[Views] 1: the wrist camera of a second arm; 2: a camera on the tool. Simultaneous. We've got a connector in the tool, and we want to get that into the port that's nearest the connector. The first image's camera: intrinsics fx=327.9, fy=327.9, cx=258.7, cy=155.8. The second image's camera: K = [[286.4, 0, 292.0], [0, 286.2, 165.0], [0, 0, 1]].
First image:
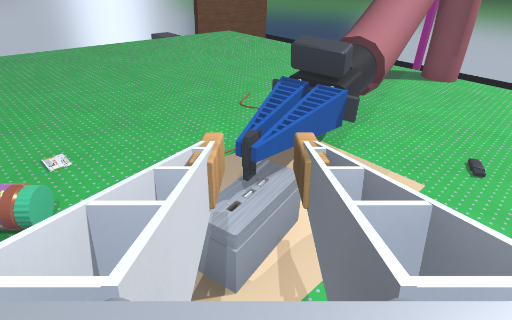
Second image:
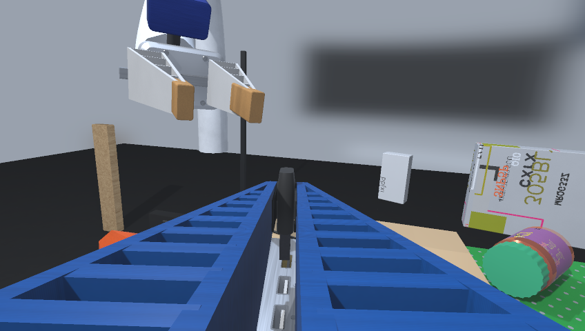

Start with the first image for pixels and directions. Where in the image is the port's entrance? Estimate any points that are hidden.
(249, 193)

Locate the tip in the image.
(249, 176)

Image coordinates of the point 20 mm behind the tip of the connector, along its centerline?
(250, 154)

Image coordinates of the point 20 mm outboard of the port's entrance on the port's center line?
(249, 172)

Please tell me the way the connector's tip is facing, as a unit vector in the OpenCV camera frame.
[-0.03, 0.85, 0.53]

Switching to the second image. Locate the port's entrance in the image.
(283, 284)

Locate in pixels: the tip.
(285, 253)

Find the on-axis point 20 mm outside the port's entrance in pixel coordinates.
(285, 244)

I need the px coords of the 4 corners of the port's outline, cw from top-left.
(279, 276), (289, 277), (288, 293), (277, 293)

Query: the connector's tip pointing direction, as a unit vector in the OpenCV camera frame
[-0.02, 0.98, 0.18]

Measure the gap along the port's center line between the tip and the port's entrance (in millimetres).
15.6

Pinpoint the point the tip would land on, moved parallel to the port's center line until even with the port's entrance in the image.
(283, 284)

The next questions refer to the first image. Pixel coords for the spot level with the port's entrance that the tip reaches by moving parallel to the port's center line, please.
(249, 193)

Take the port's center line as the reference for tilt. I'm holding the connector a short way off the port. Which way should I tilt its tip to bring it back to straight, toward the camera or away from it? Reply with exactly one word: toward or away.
toward

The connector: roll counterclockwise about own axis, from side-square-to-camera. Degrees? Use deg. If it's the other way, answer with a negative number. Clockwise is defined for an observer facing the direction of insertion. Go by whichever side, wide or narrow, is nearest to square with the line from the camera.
-32
